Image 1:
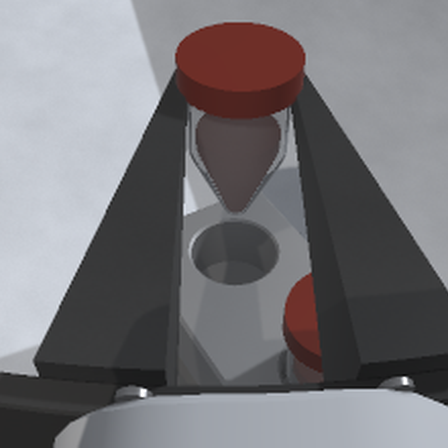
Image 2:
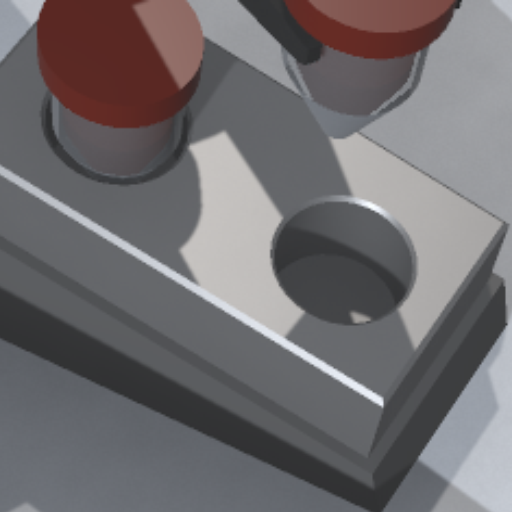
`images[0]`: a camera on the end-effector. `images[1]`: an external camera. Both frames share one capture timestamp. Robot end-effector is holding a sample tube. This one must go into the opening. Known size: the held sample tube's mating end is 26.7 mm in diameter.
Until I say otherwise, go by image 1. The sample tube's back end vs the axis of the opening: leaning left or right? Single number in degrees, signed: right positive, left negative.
0

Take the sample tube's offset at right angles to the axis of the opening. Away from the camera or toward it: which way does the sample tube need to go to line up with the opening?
away

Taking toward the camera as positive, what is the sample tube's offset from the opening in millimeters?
12 mm
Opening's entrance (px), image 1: (234, 250)
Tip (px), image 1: (235, 207)
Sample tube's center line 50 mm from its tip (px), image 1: (240, 67)
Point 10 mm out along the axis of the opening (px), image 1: (234, 231)
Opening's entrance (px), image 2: (344, 259)
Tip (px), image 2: (337, 124)
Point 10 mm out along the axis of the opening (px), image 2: (350, 235)
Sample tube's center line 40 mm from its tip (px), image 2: (363, 3)
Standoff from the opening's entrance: 34 mm
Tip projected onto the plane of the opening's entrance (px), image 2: (318, 213)
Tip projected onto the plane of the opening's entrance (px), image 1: (233, 277)
